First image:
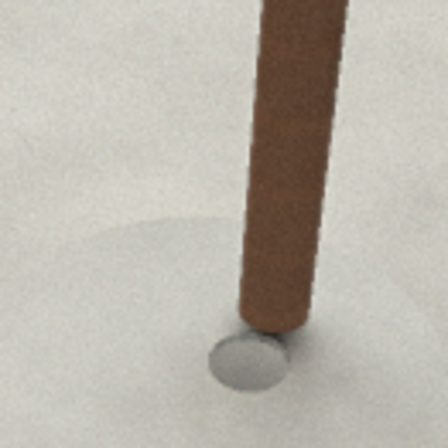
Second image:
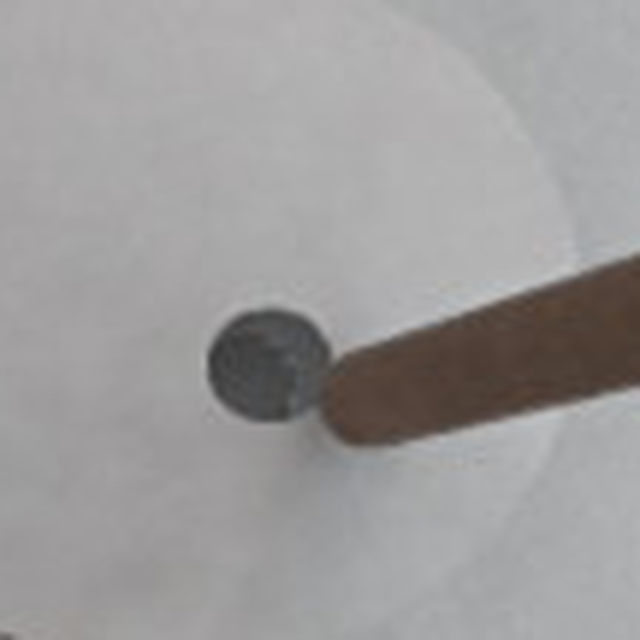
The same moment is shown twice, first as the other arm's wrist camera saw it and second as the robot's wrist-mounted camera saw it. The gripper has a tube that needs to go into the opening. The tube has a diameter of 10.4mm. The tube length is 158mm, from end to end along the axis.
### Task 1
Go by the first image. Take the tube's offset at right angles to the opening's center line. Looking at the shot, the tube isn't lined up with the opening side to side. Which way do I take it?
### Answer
Left
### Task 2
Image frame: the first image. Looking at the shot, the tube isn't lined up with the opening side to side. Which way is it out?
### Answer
Right
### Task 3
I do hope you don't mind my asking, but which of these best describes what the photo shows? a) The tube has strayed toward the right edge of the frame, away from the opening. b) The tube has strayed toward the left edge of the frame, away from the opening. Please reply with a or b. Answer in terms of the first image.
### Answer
a
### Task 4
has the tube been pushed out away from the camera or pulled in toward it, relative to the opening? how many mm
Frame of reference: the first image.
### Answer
pushed out away from the camera, 9.3 mm
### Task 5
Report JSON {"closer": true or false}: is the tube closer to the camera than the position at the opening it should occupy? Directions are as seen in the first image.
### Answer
{"closer": false}
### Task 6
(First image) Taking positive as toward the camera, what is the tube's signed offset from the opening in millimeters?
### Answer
-9.3 mm
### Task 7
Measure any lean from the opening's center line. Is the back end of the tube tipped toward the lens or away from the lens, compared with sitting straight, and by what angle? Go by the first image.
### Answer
Away from the lens, 7°
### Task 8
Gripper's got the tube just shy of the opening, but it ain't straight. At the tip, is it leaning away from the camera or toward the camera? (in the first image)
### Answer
Toward
